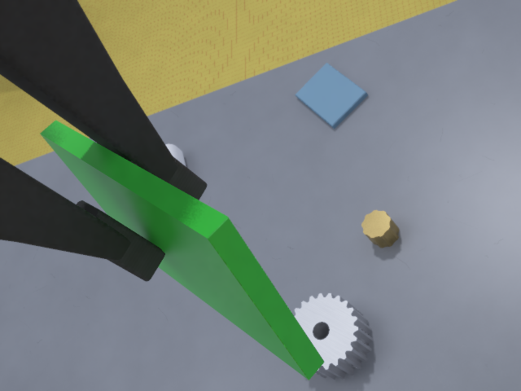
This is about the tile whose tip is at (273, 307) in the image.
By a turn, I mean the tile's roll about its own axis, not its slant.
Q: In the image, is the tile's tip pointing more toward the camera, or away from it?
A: toward

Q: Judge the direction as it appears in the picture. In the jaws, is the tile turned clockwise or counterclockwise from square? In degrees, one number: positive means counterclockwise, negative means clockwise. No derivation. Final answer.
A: -15

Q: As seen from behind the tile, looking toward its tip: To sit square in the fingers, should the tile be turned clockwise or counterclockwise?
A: clockwise

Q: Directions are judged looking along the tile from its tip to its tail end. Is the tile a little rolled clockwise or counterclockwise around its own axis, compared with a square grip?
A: clockwise
